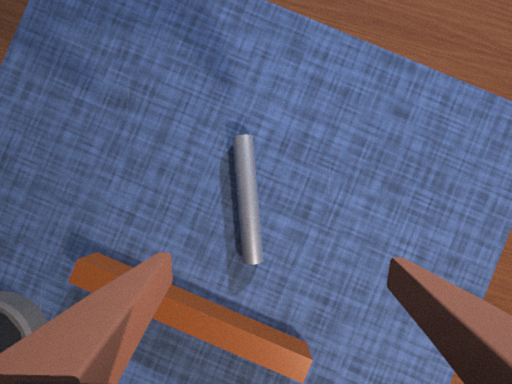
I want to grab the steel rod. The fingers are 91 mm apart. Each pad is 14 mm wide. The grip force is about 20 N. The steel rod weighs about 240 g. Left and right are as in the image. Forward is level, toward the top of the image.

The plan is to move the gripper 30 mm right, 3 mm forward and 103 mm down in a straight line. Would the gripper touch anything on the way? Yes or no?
No
